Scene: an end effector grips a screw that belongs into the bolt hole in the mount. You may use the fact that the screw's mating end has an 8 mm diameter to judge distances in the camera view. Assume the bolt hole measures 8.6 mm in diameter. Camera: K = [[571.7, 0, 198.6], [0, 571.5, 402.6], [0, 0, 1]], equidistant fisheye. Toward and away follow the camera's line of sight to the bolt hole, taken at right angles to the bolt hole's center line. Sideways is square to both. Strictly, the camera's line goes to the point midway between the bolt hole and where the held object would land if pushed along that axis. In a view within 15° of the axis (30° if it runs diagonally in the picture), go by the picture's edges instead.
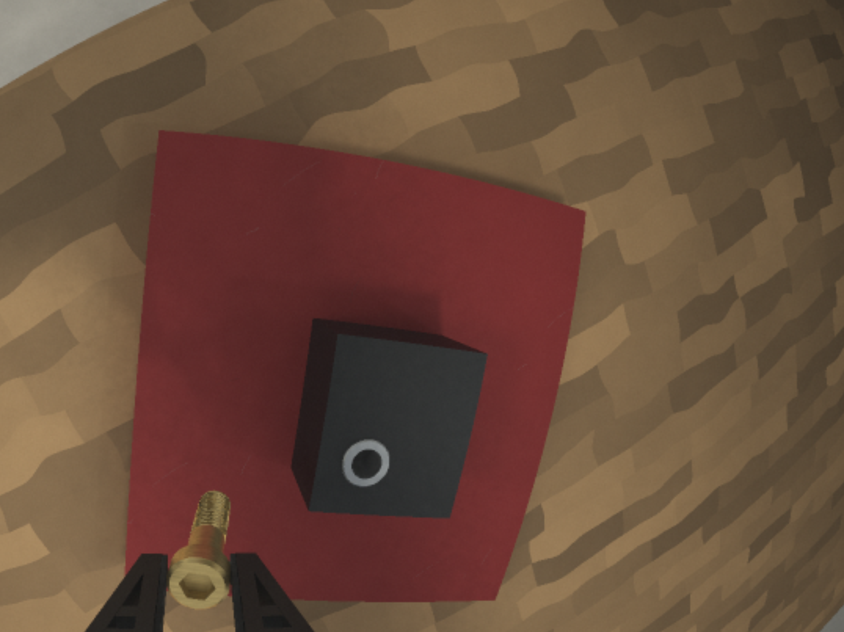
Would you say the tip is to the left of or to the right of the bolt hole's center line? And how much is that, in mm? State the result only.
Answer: left, 40 mm

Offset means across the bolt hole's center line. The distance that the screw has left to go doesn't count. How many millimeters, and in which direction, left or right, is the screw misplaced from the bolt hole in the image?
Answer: 40 mm, left

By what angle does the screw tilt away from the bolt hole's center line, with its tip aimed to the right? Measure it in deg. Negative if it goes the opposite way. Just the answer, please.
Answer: 7

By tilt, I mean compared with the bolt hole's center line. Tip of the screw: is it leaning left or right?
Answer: Right.

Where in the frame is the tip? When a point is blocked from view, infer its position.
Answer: (215, 504)

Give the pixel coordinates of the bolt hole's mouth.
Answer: (366, 464)

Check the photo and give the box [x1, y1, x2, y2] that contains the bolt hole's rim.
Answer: [351, 449, 381, 478]

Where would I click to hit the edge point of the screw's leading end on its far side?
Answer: (220, 516)

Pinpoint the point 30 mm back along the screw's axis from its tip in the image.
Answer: (200, 571)

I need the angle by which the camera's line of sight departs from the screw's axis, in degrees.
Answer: 28 degrees

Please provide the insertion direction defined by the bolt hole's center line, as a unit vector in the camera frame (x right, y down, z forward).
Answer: [0.00, -0.27, 0.96]

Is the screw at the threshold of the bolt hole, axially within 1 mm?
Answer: no

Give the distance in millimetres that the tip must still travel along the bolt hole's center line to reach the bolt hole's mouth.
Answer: 11 mm

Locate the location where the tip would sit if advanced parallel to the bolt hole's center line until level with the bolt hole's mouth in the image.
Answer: (213, 485)
